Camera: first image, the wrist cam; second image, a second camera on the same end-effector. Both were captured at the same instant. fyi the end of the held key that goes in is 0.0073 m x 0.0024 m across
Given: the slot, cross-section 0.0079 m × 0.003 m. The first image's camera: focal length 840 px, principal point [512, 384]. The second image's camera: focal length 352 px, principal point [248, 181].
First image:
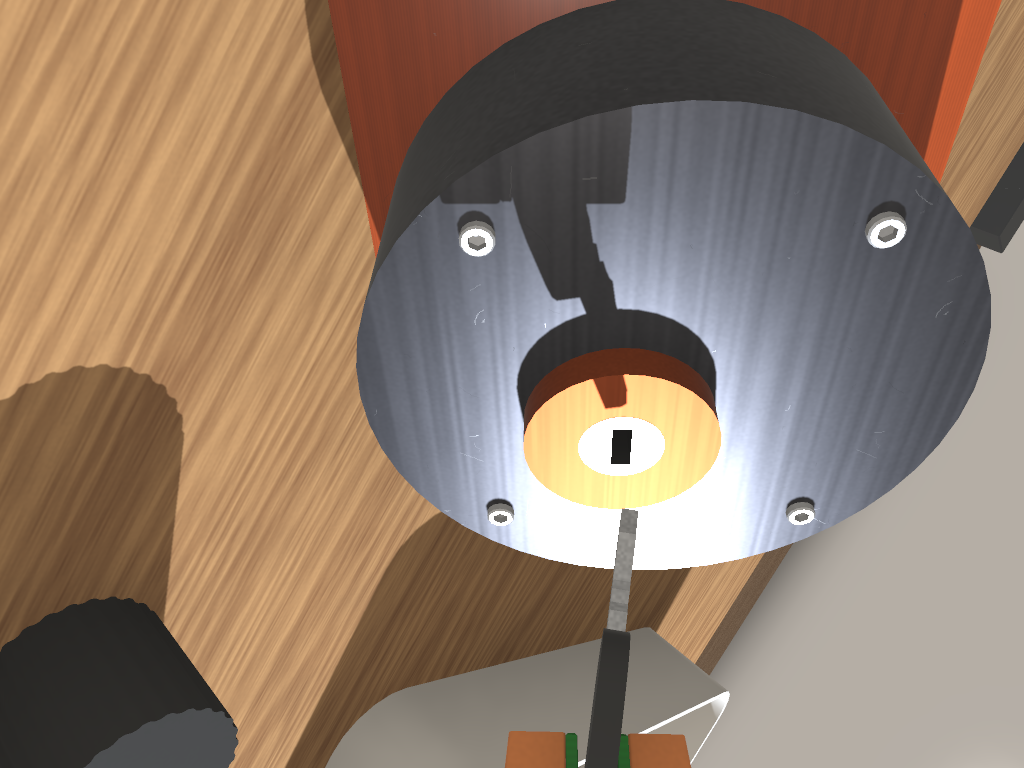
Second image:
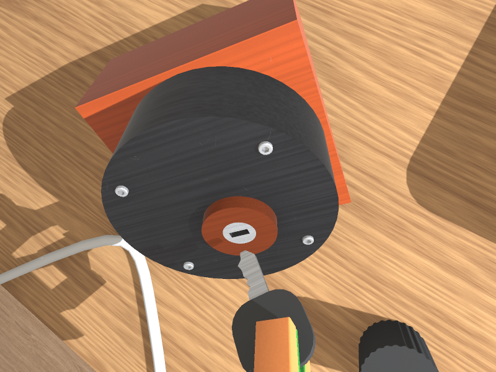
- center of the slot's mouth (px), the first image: [621, 447]
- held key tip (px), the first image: [629, 512]
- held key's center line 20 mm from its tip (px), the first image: [613, 649]
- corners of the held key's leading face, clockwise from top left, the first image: [621, 508], [638, 510], [637, 516], [621, 513]
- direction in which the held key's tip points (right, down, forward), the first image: [0.18, -0.85, 0.49]
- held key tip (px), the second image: [243, 252]
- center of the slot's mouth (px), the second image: [239, 233]
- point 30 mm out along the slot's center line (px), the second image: [235, 303]
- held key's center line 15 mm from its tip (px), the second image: [256, 288]
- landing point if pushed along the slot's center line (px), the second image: [245, 230]
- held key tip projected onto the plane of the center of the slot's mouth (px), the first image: [624, 458]
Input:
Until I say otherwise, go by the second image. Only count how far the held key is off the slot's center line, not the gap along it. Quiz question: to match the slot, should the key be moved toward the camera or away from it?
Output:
Away from it
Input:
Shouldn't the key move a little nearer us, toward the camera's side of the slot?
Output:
No
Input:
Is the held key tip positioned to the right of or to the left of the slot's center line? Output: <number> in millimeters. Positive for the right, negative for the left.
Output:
2
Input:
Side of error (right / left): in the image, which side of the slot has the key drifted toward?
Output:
Right
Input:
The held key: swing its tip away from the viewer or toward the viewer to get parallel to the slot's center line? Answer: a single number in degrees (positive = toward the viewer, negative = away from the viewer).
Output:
-2
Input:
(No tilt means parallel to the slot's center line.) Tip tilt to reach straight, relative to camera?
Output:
2° away from the camera.
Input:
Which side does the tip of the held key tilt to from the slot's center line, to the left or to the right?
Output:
left
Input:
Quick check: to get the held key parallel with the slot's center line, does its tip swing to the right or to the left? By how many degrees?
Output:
19° right
